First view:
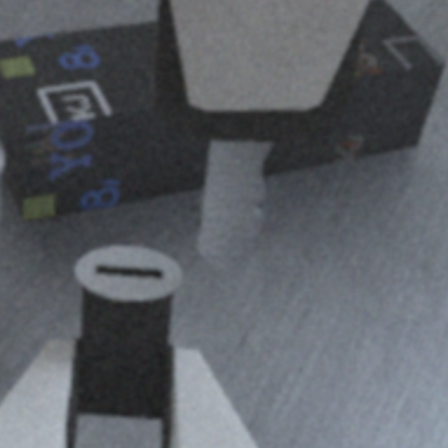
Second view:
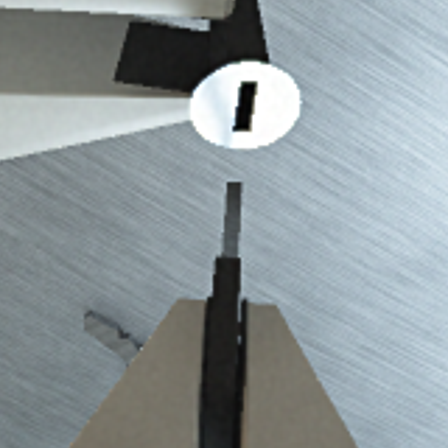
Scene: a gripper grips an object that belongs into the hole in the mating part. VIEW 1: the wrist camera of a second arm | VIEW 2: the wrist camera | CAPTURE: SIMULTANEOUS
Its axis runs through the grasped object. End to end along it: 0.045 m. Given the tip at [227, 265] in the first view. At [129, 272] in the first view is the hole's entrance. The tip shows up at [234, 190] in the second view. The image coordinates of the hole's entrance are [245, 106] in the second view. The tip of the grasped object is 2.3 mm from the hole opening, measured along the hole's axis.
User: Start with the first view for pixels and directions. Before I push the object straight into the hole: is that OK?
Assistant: No. Tilt the object's rear end 8.4° away from the viewer, pivoting on its tip. Turn it 4.8° clockwise, as seen from its rear end. Move the object 13.3 mm to the left and 0.5 mm toward the viewer. Then slide it straight in.
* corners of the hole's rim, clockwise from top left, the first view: [95, 265], [163, 269], [163, 279], [94, 274]
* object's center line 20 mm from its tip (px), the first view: [244, 140]
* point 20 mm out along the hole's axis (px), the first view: [138, 138]
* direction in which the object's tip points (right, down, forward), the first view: [-0.10, 0.86, 0.50]
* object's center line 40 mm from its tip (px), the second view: [220, 424]
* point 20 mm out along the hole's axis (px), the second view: [262, 211]
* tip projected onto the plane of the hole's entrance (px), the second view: [233, 179]
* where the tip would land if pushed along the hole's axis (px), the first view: [225, 279]
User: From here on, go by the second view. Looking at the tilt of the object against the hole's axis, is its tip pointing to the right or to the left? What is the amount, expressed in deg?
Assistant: right, 8.2°
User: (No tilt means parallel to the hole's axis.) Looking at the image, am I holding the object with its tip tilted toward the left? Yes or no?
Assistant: No
